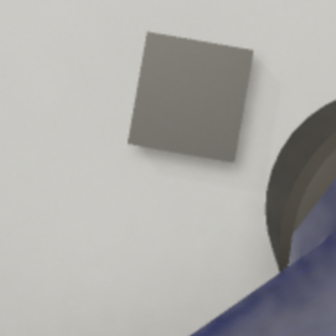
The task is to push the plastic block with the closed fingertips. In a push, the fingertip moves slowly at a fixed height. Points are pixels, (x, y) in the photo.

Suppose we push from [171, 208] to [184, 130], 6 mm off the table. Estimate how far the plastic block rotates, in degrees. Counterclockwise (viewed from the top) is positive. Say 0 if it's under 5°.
0
